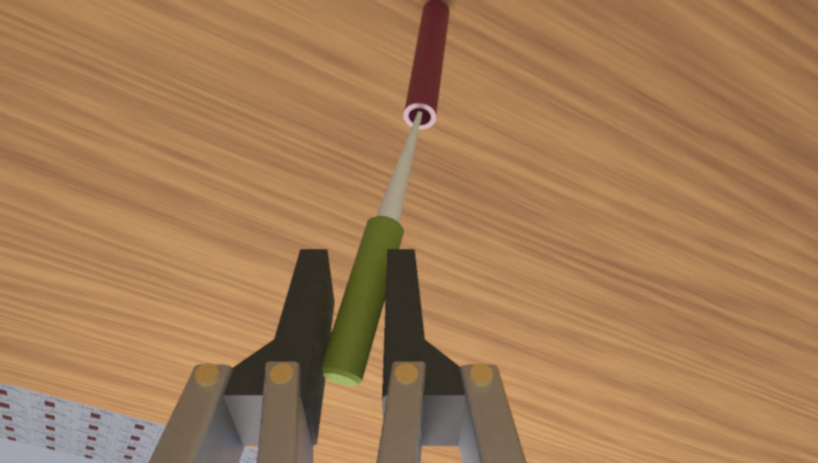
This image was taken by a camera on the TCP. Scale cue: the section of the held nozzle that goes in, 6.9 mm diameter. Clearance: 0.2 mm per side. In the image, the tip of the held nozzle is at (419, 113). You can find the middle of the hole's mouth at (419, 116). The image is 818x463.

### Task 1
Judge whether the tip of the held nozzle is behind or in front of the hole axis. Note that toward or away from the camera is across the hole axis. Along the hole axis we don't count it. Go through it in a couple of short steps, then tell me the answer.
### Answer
Tip at (419, 113), hole at (419, 116)
Gap along the axis ≈ 1.5 mm
Pushed straight in, it lands at (420, 109)
Its miss has a component of 6.7 px toward the viewer
Scale that way ≈ 2.48 px/mm
Offset = 6.7 / 2.48 = 2.7 mm
Final answer: In front

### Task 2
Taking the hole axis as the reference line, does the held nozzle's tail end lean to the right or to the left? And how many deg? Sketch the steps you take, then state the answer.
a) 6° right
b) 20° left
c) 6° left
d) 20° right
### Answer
Tip at (419, 113)
50 mm back along its center line: (378, 251)
If it were straight, that would be at (400, 239)
The difference has a component of 20.3 px to the left
At about 3.8 px/mm, that's 20.3 / 3.8 = 5.3 mm
Its tail end leans asin(5.3 / 50) = 6° that way, so its tip points to the right
Final answer: c

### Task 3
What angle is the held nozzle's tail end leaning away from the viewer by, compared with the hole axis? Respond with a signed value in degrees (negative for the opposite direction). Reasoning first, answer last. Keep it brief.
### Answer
If it were straight, the held nozzle would be seen about 40° from end-on
It's seen about 50° from end-on
Its tail end leans 50 - 40 = 10° away from the viewer, so its tip points toward the viewer
Final answer: 10
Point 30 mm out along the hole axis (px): (409, 185)
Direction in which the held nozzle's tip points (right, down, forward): [0.23, -0.84, 0.48]
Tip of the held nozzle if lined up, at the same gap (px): (419, 119)
